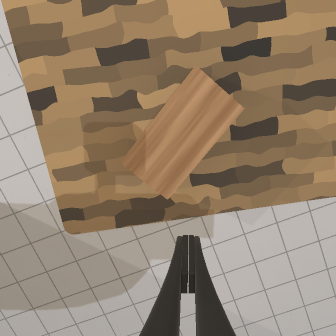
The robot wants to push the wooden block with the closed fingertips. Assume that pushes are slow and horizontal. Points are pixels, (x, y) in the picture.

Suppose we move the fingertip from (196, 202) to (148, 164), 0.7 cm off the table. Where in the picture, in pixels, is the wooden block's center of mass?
(181, 133)

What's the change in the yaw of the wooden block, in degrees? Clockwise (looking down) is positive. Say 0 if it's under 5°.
30
